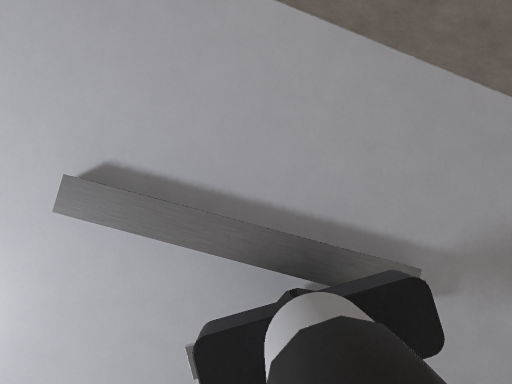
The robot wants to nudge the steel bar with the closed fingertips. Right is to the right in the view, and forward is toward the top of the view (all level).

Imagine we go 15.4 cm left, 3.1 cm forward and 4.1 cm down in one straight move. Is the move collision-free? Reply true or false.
false
